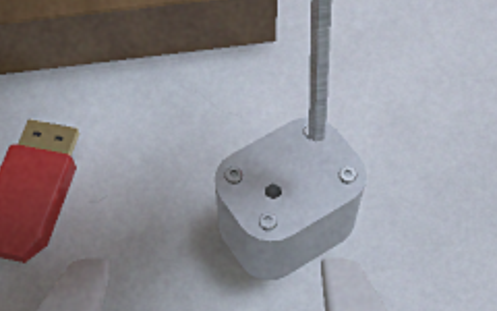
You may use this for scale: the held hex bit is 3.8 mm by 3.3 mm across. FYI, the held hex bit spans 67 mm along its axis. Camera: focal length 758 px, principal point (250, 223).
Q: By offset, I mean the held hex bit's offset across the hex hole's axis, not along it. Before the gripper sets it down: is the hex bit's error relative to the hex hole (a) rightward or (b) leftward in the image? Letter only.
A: a
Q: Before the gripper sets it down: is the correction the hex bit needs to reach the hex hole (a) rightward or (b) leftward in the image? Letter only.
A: b
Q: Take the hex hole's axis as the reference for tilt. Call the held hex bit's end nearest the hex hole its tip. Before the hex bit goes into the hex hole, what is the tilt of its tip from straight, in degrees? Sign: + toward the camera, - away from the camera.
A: +12°
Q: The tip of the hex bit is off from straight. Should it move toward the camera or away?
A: away
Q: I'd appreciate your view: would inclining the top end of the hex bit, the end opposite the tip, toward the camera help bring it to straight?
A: Yes
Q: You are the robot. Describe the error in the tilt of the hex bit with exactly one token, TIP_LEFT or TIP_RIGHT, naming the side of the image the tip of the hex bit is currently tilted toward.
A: TIP_RIGHT
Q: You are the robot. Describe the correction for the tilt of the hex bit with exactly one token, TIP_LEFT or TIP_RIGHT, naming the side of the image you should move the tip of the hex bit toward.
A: TIP_LEFT
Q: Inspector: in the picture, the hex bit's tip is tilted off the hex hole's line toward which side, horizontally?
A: Right
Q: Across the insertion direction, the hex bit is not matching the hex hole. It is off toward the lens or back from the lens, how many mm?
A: Back from the lens, 4 mm.
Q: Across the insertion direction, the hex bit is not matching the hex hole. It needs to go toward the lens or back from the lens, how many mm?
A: Toward the lens, 4 mm.
